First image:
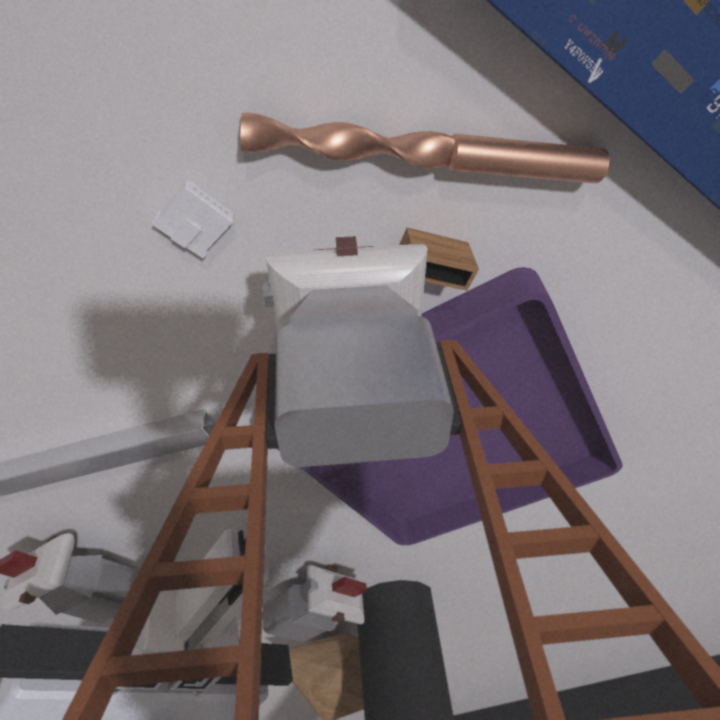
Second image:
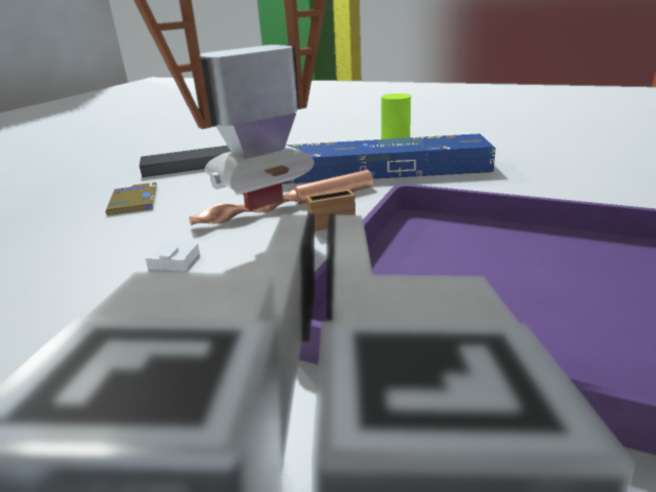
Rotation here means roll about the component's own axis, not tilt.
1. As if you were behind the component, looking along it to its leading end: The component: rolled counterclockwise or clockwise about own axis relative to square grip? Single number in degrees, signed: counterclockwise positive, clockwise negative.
0
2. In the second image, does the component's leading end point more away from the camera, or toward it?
away
